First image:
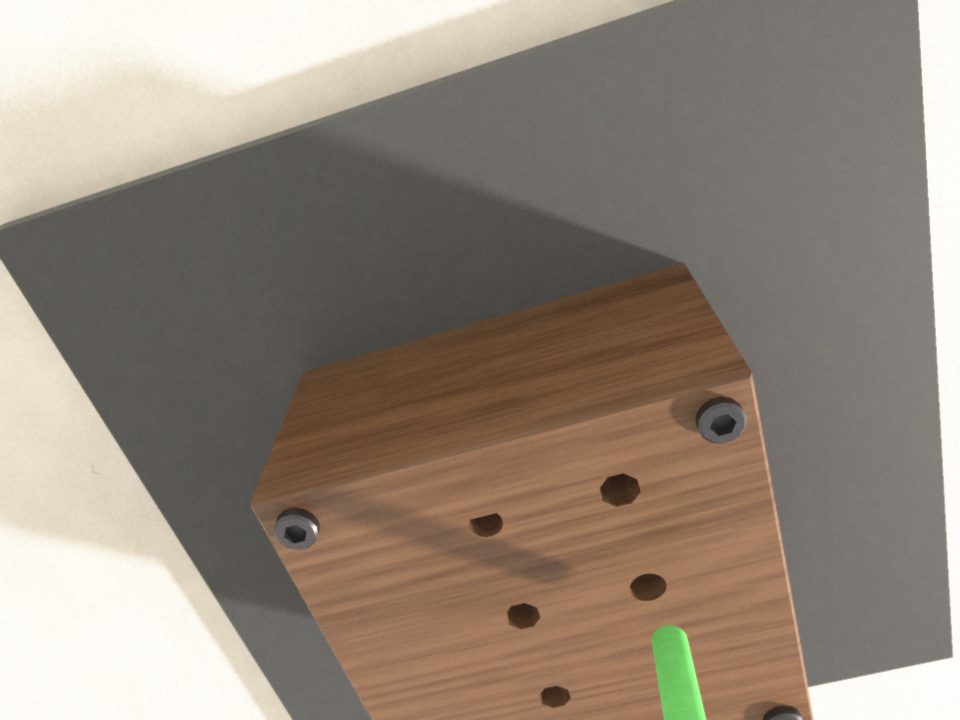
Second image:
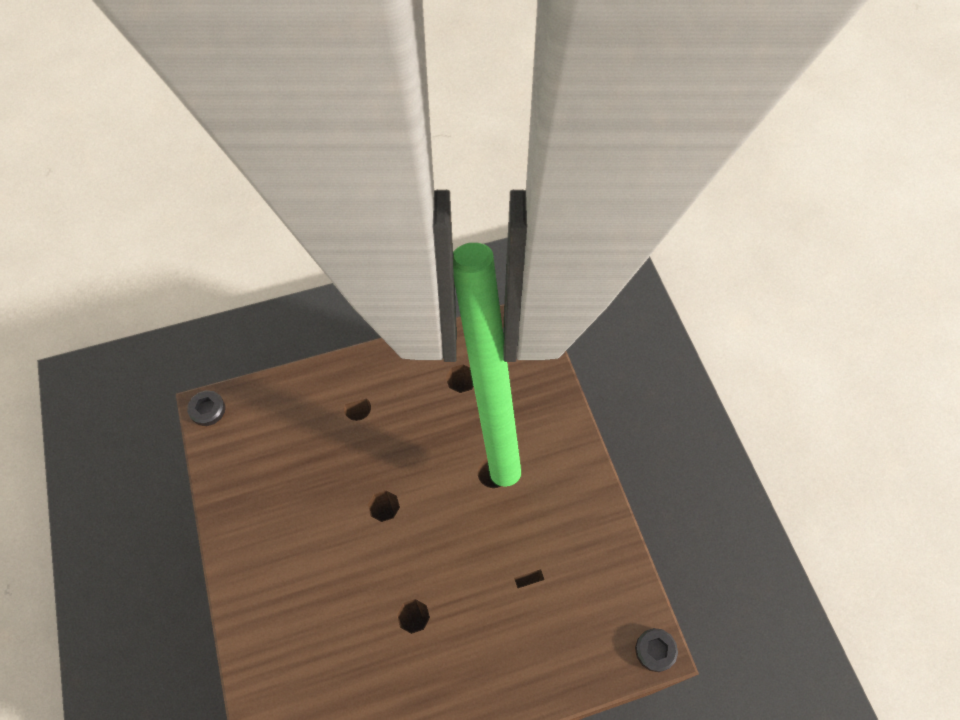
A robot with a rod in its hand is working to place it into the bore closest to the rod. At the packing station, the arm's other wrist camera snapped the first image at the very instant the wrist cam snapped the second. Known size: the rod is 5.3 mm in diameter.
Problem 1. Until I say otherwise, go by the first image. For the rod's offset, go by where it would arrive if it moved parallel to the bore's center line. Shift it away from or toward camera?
Toward

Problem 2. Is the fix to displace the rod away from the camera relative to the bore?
No

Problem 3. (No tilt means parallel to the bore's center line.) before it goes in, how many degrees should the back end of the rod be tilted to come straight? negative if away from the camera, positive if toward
-13°

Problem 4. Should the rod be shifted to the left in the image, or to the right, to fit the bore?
It should be shifted to the left.

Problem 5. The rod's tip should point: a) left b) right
a
